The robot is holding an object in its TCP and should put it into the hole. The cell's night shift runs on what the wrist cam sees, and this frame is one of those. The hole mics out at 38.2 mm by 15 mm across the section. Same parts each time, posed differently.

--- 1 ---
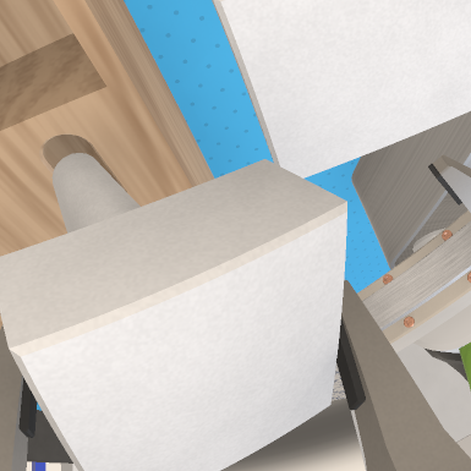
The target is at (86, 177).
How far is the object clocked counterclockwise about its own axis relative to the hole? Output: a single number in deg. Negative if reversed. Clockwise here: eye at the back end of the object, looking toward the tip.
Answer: -19
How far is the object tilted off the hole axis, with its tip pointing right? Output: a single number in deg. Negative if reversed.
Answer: -16
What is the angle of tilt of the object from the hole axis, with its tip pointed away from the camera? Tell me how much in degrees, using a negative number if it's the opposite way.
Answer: 28
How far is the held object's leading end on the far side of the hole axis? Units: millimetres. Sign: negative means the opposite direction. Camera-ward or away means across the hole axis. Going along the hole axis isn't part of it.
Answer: 0.1

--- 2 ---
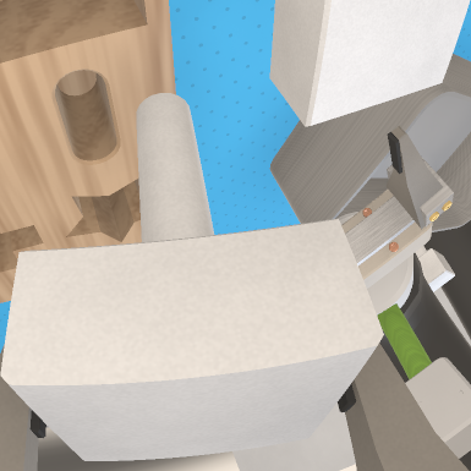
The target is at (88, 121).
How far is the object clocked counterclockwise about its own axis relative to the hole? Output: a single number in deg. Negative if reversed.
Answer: -2
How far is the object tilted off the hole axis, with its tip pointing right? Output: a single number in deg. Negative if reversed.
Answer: 11
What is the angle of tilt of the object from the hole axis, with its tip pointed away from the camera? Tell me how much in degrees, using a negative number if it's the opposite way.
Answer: 9

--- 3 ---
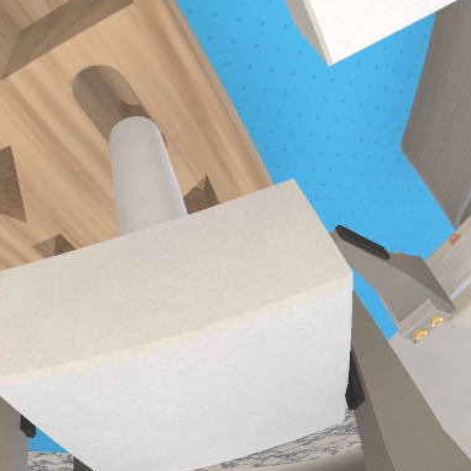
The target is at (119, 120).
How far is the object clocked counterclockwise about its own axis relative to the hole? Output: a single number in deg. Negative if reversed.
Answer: -13
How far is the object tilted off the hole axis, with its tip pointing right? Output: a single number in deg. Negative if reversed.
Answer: -4
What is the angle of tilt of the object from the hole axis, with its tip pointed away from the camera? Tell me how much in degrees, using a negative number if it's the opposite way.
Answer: 6
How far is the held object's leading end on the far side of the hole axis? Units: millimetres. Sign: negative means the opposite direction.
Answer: 11.4

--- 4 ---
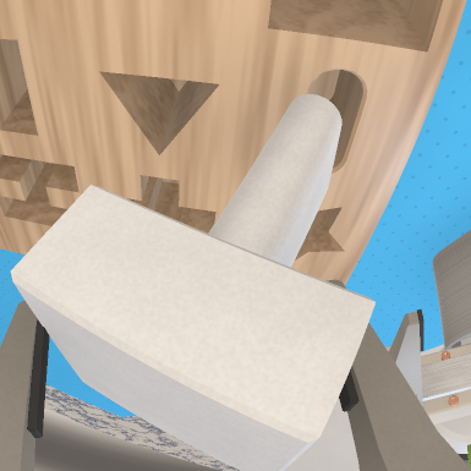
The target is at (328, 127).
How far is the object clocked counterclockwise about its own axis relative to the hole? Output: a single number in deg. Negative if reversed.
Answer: 4
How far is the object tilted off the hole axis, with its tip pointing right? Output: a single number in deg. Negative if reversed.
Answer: 20
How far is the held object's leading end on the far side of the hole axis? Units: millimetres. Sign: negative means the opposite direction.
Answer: -1.9

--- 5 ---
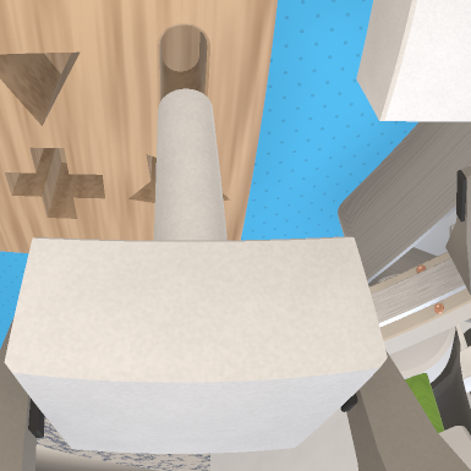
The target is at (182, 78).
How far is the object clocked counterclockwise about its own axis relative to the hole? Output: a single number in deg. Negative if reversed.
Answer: 0
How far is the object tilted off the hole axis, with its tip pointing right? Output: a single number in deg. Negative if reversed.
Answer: 0
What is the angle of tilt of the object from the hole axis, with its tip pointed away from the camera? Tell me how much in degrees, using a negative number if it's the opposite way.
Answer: -1
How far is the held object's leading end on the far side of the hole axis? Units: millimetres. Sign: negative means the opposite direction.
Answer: 2.2

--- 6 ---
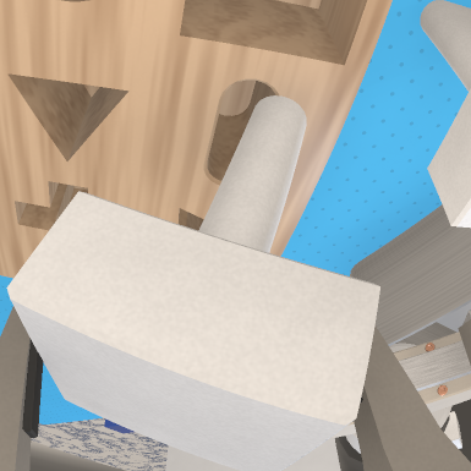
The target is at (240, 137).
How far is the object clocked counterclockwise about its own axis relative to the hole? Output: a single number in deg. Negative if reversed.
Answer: 6
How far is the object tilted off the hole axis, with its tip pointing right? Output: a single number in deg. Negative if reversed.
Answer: 18

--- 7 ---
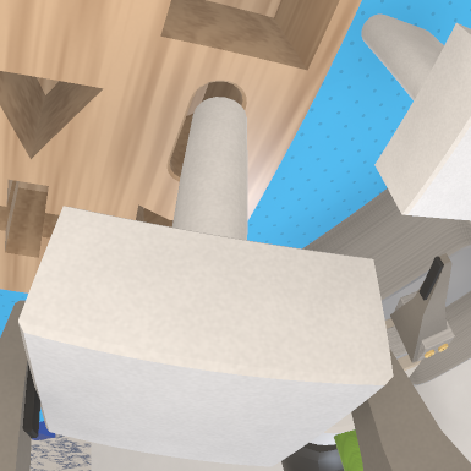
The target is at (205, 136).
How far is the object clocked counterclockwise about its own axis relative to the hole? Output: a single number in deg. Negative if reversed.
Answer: 8
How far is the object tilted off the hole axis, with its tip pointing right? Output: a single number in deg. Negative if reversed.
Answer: 11
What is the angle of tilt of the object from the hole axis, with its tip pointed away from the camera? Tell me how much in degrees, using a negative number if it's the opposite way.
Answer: 4
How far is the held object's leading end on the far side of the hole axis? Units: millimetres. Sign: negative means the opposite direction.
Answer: -2.0

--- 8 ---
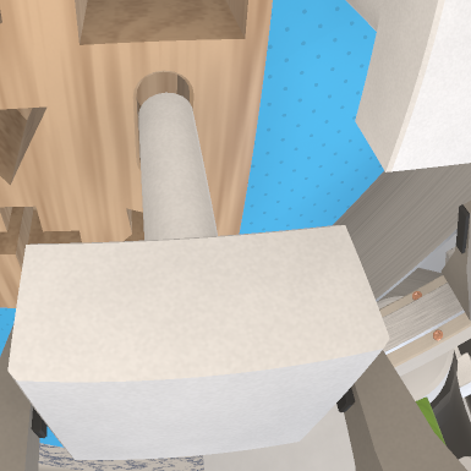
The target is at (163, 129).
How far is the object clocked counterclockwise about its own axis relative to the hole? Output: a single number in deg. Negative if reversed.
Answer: 0
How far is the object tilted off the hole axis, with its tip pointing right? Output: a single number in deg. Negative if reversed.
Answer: 0
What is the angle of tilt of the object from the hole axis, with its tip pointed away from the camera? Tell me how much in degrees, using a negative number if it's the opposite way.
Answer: 0
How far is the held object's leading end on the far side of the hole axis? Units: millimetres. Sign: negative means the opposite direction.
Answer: 0.0
